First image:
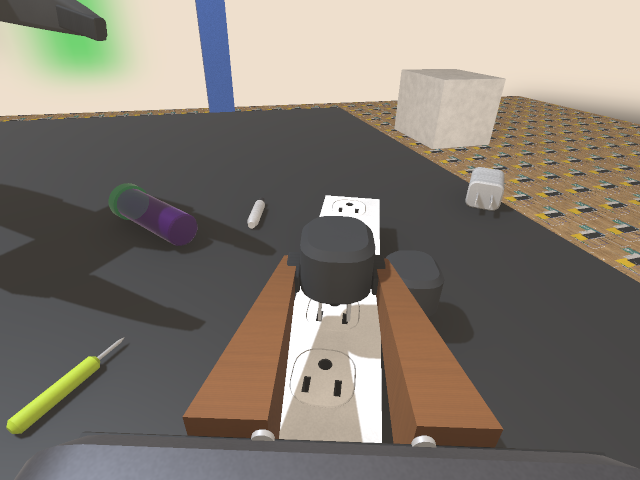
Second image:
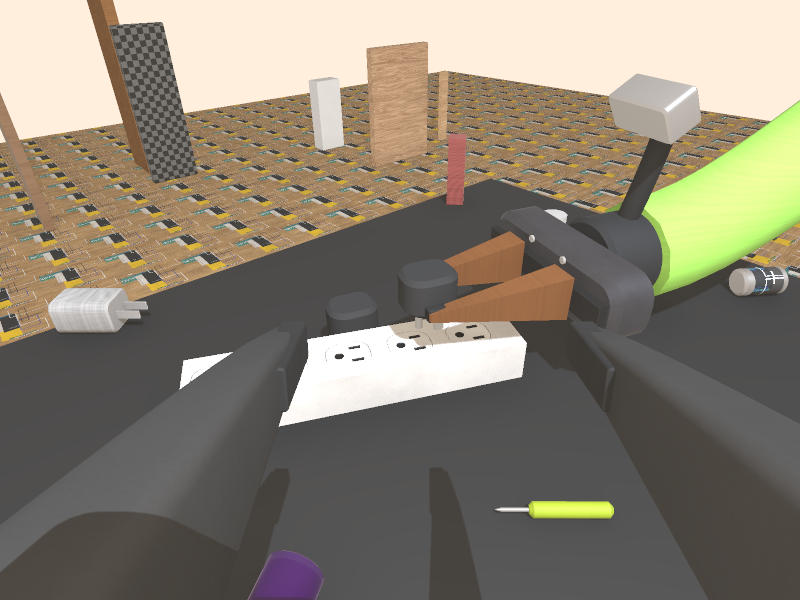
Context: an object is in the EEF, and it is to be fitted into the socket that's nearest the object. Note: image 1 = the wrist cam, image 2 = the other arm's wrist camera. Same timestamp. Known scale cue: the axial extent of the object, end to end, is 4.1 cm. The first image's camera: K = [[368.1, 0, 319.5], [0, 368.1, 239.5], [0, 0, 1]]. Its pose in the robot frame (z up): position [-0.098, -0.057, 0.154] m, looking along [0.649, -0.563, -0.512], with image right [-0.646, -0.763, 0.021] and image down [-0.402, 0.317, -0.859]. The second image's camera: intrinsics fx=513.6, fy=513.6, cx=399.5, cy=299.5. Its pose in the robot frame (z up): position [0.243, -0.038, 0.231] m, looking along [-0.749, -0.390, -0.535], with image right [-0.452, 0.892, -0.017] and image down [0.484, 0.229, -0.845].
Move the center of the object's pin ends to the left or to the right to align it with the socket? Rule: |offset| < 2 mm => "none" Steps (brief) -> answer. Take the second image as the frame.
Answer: Tip at (427, 325), socket at (409, 343)
Gap along the axis ≈ 11.4 mm
Pushed straight in, it lands at (426, 339)
Its miss has a component of 17.2 px to the right
Scale that way ≈ 1.53 px/mm
Offset = 17.2 / 1.53 = 11.2 mm
Answer: Left
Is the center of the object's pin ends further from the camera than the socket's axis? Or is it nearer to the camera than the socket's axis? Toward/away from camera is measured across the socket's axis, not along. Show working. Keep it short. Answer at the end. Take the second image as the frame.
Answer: The second image: tip at (427, 325), socket at (409, 343)
The first image: tip at (333, 309), socket at (333, 310)
Let g be the gap along the axis, d the offset away from the second image's camera, and s the offset to the right in the second image
s ≈ 11.2 mm
In the second image it looks 11.7 mm out along the axis: 0.8 g + 0.6 d - 0.01 s = 11.7
In the first image it looks 0.2 mm across the axis (right is positive): 0.93 d - 0.36 s = 0.2
Solving: g = 11.4 mm, d = 4.6 mm
Answer: Further
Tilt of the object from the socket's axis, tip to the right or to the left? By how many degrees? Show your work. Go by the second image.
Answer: Tip at (427, 325)
30 mm back along its center line: (427, 285)
If it were straight, that would be at (427, 285)
The difference has a component of 0.0 px to the left
At about 1.64 px/mm, that's 0.0 / 1.64 = 0.0 mm
Its back end leans asin(0.0 / 30) = 0° that way
Answer: 0°
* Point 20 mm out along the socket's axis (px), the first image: (335, 278)
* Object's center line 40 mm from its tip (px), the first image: (337, 233)
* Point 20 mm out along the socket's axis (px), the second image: (409, 318)
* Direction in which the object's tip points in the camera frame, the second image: [0.02, 0.84, 0.54]
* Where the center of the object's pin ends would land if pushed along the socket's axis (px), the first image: (332, 327)
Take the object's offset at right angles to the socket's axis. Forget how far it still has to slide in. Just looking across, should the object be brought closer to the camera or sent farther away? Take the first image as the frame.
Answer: farther away
